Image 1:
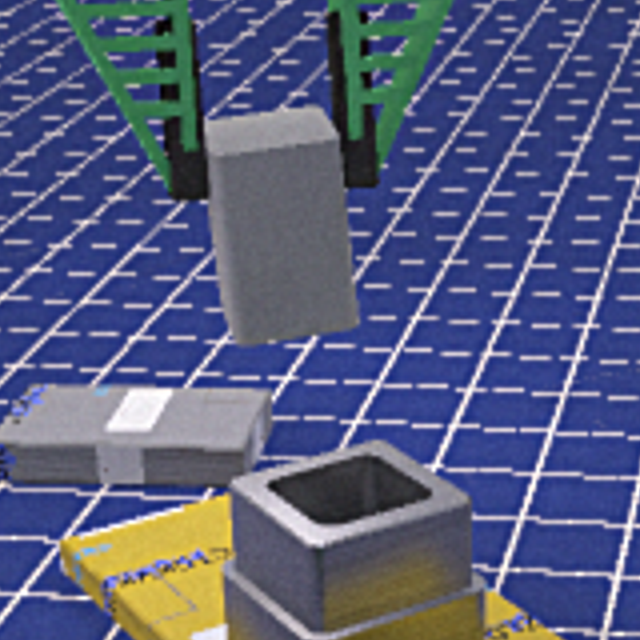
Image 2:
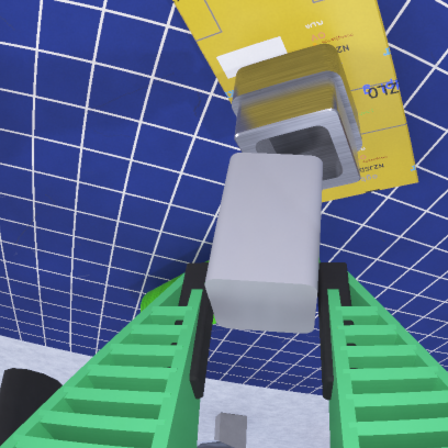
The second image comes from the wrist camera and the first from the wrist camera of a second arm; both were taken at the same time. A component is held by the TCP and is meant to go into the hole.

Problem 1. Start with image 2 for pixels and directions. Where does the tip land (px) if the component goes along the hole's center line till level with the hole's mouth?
[278, 117]
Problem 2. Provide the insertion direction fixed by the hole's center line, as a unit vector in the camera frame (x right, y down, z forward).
[0.01, -0.84, 0.54]
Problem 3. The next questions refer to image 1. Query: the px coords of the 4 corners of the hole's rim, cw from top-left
[259, 482], [372, 451], [440, 496], [323, 530]
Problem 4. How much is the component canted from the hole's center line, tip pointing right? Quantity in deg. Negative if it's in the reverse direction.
4
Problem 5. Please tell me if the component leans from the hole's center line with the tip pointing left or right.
Right
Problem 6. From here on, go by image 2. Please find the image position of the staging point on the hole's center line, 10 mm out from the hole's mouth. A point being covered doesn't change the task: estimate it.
[300, 185]
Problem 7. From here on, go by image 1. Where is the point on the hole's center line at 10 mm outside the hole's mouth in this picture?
[346, 430]
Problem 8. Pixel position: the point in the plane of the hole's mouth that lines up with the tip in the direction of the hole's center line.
[296, 455]
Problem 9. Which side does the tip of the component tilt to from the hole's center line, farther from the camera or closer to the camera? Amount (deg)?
Farther, 1°
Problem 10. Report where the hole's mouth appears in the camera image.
[349, 489]
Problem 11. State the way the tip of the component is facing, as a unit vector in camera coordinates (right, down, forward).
[0.06, 0.92, 0.39]
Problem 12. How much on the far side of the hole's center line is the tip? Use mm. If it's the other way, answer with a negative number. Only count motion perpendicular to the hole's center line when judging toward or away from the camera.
13.9
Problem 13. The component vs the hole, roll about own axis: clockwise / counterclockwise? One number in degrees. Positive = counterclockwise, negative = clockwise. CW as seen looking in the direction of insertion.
-19
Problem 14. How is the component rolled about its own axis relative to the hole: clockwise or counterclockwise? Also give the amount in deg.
Clockwise, 19°
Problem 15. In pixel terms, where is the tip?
[289, 315]
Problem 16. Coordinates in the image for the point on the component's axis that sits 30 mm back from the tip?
[267, 133]
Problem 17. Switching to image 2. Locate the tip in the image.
[277, 185]
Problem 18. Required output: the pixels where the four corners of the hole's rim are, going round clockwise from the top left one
[251, 142], [325, 123], [345, 175], [278, 191]
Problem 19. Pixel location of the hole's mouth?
[300, 159]
